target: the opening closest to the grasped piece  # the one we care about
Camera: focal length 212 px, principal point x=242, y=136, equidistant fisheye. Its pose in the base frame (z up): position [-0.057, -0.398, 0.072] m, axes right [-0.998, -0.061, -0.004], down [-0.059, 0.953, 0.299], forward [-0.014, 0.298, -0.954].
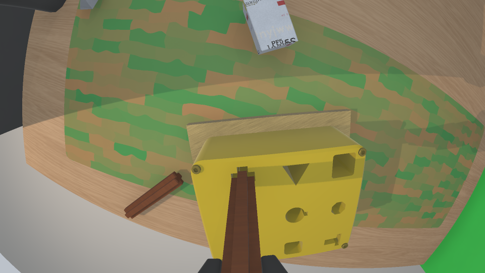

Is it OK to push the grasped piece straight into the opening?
Yes. It's lined up and straight, so guide it straight in.
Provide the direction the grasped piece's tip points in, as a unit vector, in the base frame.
[0.00, 0.00, -1.00]
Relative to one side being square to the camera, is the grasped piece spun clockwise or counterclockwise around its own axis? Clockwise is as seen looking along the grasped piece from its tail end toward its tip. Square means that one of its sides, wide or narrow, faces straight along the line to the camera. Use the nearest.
counterclockwise
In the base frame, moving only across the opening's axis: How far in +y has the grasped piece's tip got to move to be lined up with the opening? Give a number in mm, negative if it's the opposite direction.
-0.3
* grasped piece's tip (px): x=243, y=180
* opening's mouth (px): x=243, y=177
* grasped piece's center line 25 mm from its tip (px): x=243, y=200
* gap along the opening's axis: 3.8 mm
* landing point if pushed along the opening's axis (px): x=243, y=177
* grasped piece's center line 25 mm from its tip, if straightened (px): x=243, y=200
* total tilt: 0°
